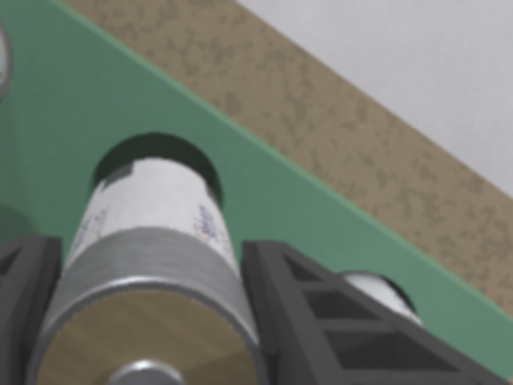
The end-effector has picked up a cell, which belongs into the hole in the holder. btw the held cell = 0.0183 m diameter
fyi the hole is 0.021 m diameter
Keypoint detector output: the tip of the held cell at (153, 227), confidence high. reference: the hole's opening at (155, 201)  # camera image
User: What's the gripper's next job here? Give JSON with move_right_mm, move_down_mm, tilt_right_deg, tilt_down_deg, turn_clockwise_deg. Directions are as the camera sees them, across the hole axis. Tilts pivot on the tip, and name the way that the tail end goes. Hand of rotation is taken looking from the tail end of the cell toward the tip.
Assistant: {"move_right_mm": 0.1, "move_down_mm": 0.0, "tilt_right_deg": 0, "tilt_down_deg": 0, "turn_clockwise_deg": 0}
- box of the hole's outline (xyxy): [87, 132, 223, 267]
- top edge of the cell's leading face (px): (153, 159)
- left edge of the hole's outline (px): (86, 201)
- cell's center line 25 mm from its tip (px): (152, 271)
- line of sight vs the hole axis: 9°
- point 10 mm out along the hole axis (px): (154, 212)
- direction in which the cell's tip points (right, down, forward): [0.01, -0.27, 0.96]
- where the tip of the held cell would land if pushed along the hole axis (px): (154, 201)
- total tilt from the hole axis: 0°
